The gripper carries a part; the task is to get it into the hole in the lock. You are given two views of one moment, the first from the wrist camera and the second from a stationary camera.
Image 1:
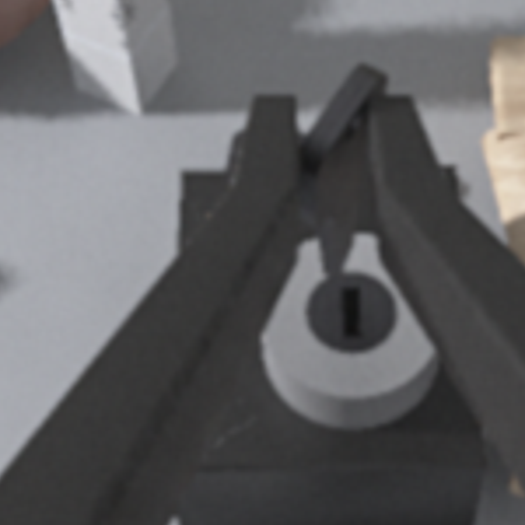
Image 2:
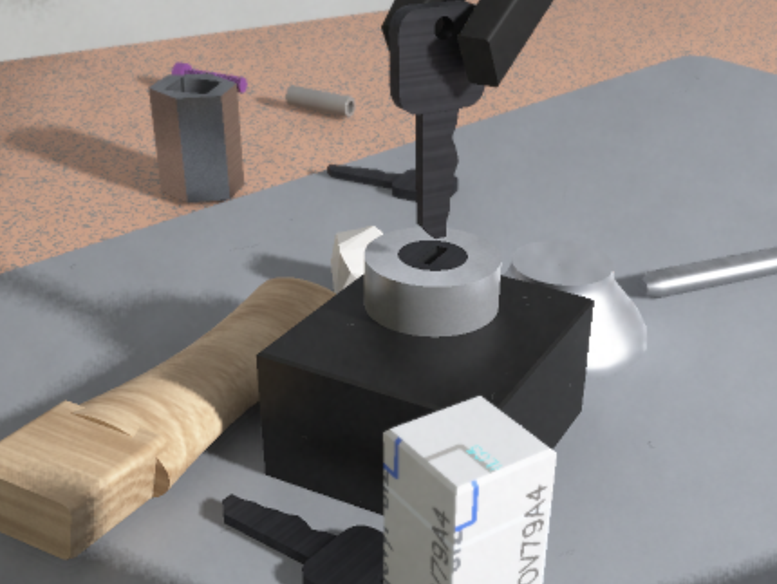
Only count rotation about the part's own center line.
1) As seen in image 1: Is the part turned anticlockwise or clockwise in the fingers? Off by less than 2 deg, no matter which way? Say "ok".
clockwise

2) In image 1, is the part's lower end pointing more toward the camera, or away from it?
away
